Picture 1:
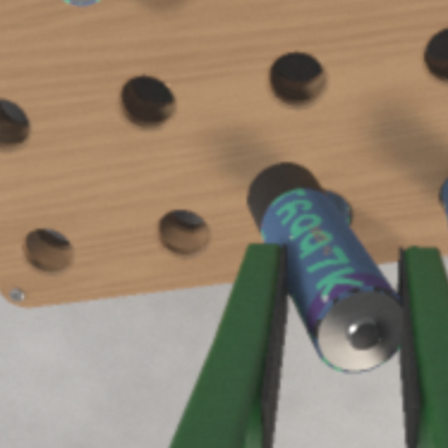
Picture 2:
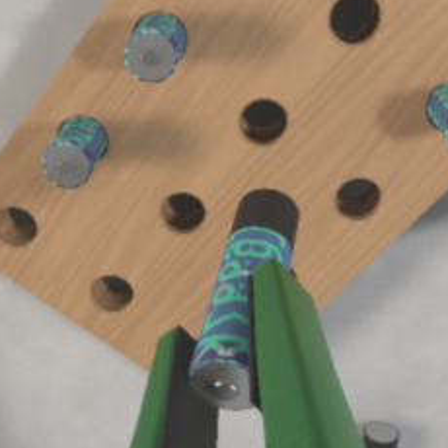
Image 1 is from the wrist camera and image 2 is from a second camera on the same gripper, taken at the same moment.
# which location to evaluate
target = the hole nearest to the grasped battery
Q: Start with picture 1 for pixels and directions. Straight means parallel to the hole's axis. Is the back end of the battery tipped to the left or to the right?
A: right
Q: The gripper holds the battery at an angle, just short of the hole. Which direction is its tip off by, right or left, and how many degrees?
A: Left, 16 degrees
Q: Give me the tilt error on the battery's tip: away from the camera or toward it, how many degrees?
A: Away from the camera, 7°
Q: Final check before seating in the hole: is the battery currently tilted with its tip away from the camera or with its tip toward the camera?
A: It is tilted with its tip 7° away from the camera.
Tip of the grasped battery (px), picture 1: (283, 195)
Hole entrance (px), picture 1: (296, 80)
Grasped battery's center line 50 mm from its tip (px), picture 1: (362, 331)
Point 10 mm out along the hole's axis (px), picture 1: (294, 94)
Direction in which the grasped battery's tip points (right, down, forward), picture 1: [-0.25, -0.36, 0.90]
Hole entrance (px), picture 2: (263, 123)
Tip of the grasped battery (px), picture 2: (268, 212)
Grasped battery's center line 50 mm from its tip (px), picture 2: (226, 387)
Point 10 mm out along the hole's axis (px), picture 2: (264, 134)
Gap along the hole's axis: 6.38 cm
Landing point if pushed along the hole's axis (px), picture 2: (261, 126)
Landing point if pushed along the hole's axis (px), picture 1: (300, 80)
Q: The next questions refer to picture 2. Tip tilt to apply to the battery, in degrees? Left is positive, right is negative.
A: +11°
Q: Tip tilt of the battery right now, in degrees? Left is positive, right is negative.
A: -11°
